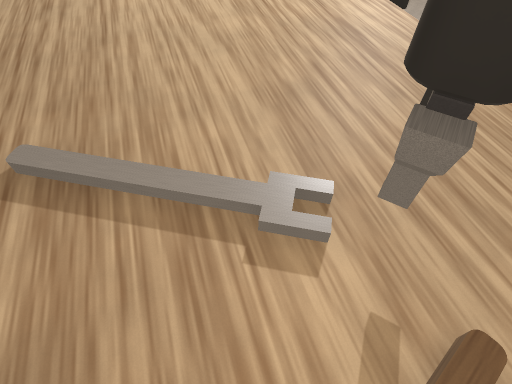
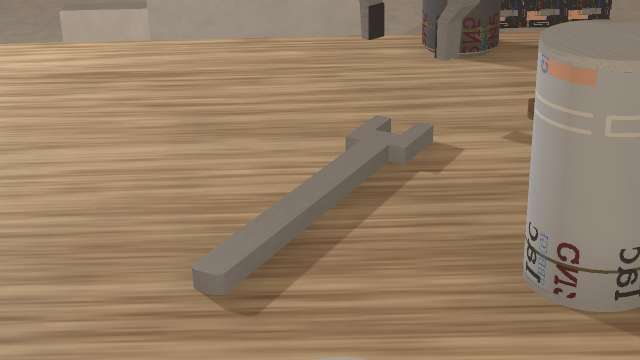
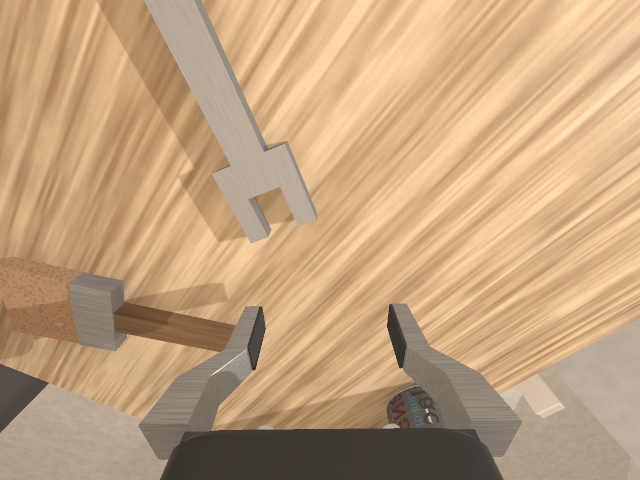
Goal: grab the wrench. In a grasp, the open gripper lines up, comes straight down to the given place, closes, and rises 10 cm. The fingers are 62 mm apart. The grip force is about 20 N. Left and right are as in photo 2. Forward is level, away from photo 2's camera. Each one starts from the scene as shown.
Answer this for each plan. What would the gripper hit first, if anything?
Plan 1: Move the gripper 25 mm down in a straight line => Nothing
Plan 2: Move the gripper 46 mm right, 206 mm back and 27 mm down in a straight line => The can
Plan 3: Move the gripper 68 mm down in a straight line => The table
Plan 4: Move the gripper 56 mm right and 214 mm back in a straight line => The can
